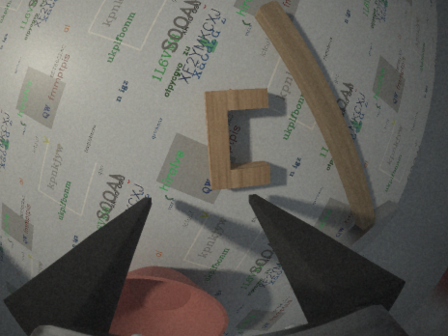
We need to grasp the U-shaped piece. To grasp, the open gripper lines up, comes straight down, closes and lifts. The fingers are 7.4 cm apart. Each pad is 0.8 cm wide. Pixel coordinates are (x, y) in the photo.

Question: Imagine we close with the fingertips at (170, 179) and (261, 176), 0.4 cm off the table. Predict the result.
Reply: A finger hits the U-shaped piece on the way in.
